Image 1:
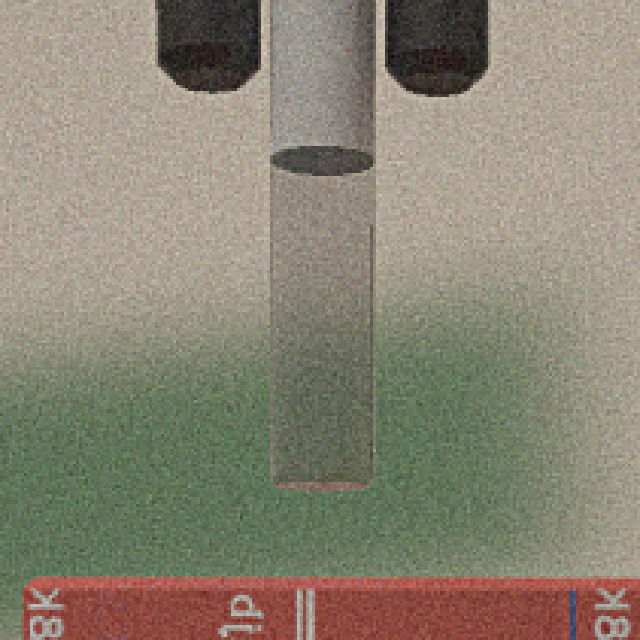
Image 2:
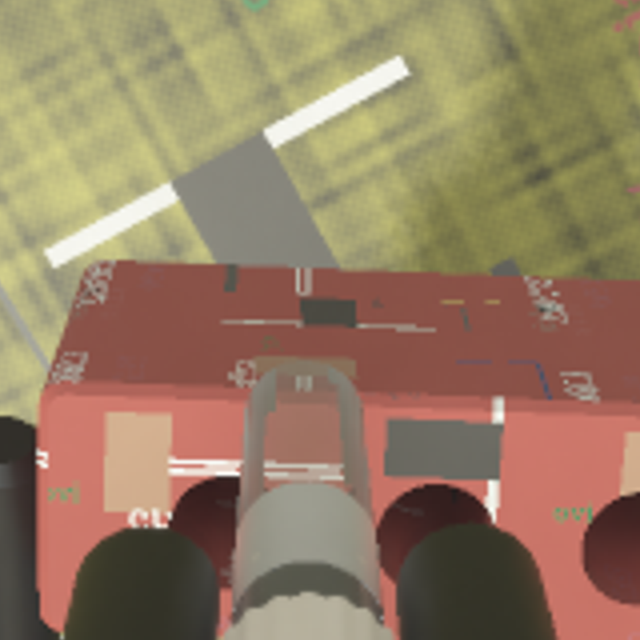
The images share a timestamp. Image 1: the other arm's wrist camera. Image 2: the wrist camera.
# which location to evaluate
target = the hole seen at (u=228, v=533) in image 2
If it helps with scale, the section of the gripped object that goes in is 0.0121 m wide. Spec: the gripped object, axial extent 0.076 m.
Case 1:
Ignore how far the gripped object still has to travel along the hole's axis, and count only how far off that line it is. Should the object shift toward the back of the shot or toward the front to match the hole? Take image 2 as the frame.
Toward the back

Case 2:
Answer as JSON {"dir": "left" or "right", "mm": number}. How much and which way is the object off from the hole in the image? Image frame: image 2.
{"dir": "right", "mm": 7}
